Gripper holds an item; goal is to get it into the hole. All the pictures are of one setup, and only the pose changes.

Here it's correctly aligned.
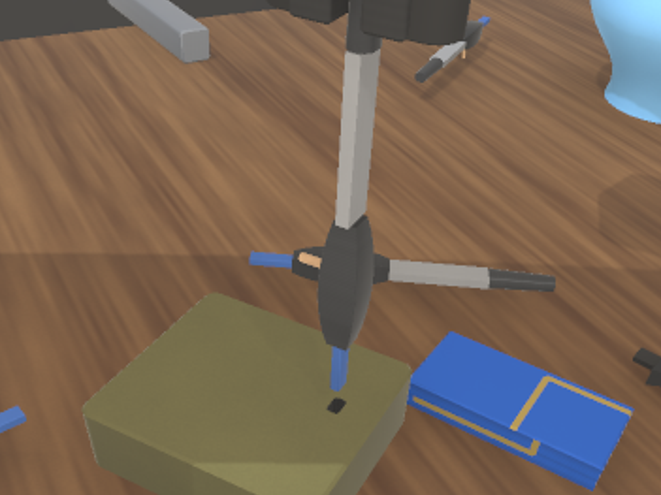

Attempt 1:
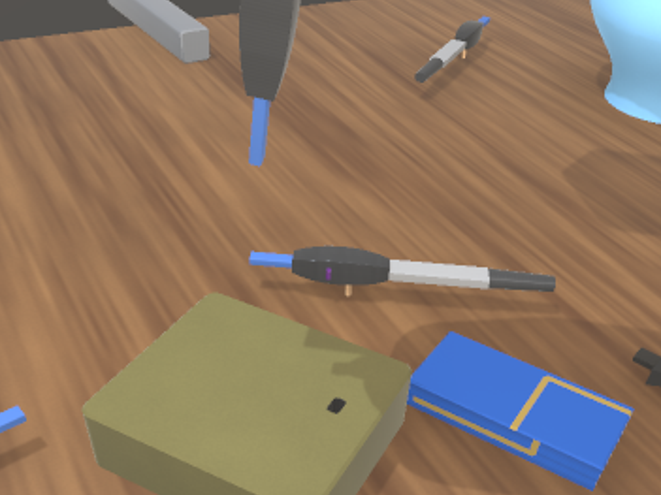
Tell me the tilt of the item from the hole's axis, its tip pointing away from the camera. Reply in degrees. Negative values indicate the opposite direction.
3
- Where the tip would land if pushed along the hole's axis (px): (262, 377)
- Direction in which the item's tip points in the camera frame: [-0.17, 0.64, 0.75]

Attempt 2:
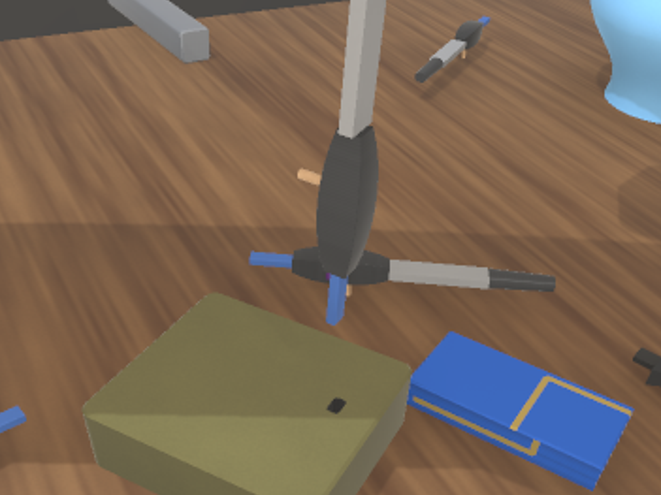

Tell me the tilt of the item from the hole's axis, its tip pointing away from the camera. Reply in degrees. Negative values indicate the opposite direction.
2
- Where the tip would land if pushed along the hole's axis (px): (329, 395)
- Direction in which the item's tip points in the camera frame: [-0.09, 0.67, 0.74]

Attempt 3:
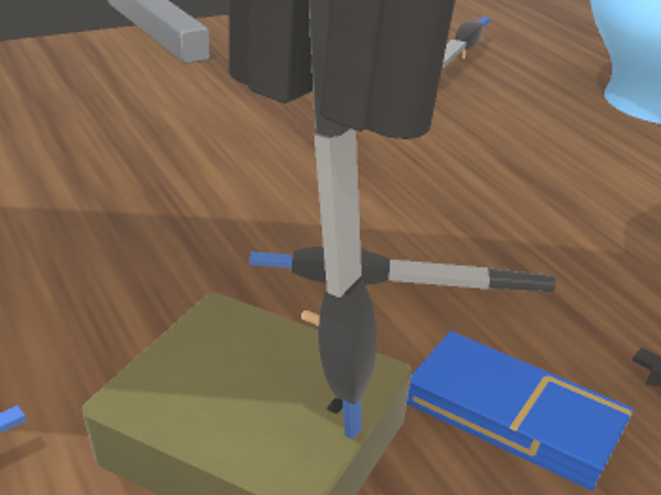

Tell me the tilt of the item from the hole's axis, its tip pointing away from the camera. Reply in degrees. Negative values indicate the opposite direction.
4
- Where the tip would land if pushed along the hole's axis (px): (353, 433)
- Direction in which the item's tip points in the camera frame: [0.05, 0.64, 0.77]

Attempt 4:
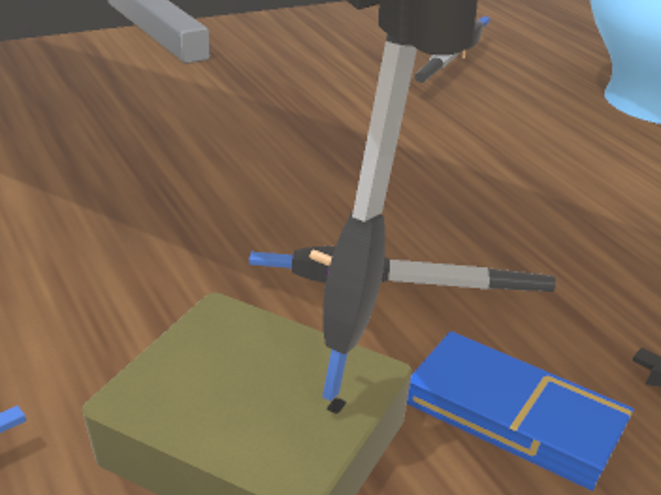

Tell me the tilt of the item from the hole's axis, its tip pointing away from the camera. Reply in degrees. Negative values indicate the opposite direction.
-10
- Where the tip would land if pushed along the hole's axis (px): (329, 414)
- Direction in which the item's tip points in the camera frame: [-0.17, 0.79, 0.59]
